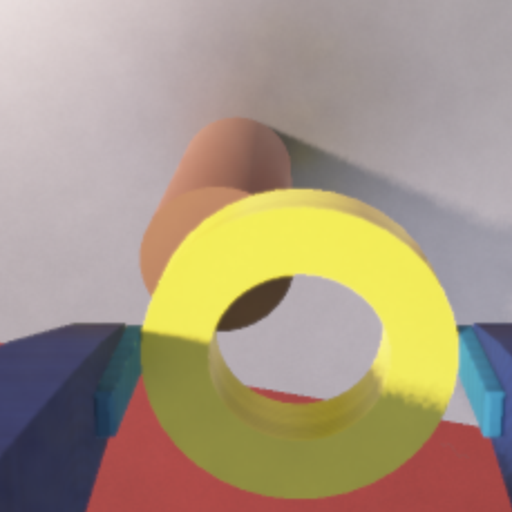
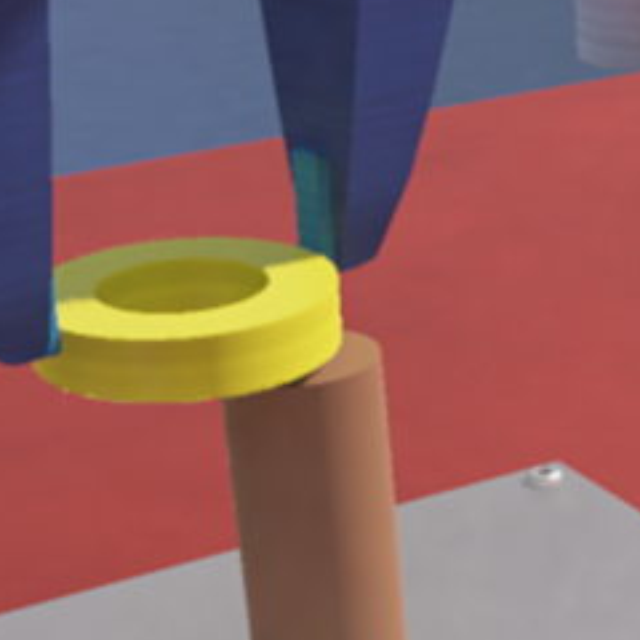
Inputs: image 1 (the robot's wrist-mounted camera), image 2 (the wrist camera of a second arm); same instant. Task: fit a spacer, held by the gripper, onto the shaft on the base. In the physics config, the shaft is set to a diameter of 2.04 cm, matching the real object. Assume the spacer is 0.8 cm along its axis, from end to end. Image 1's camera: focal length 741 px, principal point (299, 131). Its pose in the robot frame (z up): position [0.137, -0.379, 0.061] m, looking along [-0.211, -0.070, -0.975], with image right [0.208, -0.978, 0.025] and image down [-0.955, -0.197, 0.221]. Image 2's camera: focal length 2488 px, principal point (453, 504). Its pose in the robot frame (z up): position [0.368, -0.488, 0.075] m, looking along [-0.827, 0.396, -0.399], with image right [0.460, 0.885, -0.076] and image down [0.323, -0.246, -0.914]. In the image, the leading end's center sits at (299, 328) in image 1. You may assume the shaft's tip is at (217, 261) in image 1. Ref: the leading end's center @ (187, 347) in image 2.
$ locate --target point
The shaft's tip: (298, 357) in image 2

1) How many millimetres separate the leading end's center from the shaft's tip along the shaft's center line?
2 mm
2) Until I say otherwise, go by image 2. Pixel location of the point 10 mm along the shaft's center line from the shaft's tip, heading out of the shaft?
(290, 280)
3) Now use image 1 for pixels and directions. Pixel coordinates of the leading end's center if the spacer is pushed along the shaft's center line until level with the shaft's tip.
(299, 319)
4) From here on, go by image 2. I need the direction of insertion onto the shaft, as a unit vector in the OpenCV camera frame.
[0.08, 0.91, 0.40]
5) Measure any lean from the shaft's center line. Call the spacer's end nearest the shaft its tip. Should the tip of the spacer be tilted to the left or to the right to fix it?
The tip should be tilted to the right.
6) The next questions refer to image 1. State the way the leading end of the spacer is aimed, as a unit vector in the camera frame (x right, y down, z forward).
[0.00, -0.20, 0.98]
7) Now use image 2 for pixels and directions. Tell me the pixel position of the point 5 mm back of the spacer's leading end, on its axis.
(183, 309)
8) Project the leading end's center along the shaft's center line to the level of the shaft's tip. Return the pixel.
(189, 365)
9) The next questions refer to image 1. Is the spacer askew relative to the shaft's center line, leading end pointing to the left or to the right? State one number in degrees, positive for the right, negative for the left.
2
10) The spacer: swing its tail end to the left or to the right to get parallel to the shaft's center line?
right
